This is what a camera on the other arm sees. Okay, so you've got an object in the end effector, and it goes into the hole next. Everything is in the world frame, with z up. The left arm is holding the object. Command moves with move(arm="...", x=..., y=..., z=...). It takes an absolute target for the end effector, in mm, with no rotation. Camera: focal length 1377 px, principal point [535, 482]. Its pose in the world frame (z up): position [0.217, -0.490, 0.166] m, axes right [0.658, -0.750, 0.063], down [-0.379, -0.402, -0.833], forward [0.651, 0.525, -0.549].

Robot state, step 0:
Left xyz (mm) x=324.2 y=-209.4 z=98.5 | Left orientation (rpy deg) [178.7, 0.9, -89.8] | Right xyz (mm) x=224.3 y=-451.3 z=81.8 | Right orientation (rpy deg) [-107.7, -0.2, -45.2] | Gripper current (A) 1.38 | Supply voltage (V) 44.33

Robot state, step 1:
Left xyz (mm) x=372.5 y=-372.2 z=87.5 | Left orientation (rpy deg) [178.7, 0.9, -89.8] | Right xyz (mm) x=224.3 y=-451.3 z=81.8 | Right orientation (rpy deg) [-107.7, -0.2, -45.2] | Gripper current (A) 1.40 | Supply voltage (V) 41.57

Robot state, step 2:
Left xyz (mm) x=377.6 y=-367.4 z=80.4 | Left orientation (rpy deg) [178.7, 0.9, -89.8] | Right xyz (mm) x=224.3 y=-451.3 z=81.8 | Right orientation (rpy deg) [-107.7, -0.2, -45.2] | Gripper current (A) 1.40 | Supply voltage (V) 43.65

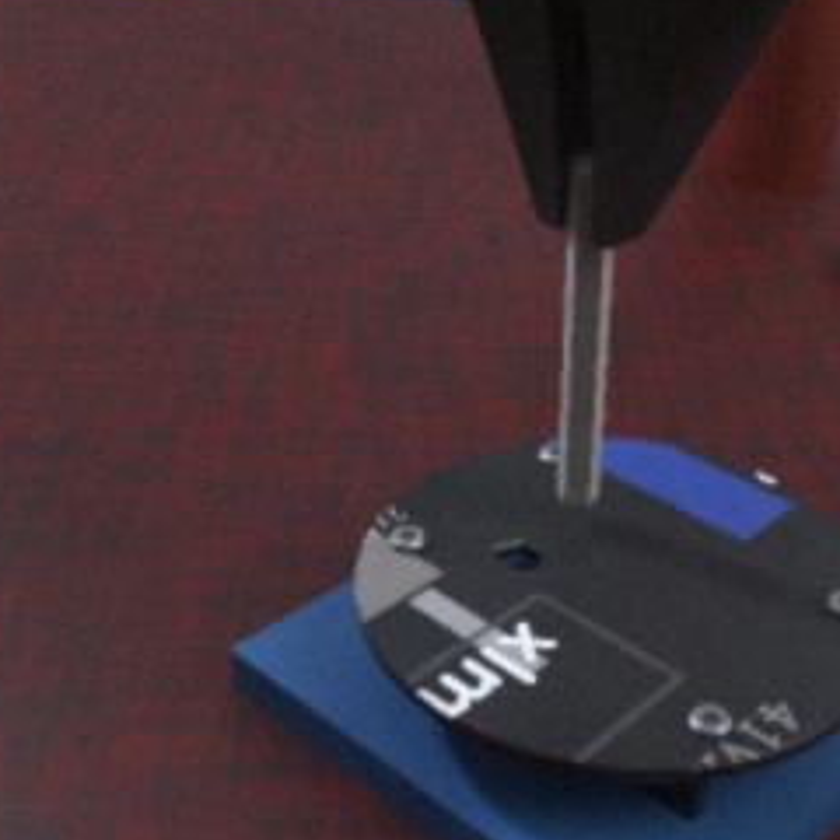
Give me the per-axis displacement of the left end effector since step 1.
x=5.1 y=4.8 z=-7.1
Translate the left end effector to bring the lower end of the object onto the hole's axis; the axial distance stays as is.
move(arm="left", x=361.9, y=-367.9, z=80.4)
